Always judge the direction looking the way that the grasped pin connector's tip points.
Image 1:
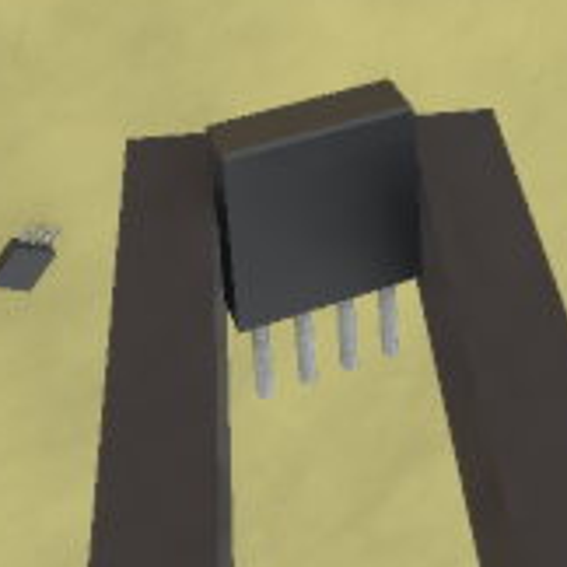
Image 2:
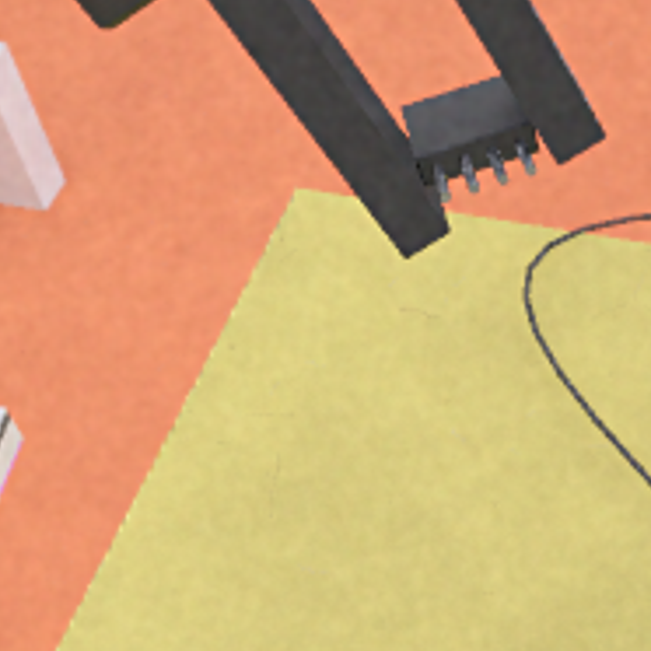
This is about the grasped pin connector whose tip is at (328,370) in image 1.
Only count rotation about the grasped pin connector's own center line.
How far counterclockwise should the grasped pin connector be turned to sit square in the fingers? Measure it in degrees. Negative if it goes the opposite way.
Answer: -16

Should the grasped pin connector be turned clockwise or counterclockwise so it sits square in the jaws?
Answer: clockwise

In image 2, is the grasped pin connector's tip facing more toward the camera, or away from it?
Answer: toward
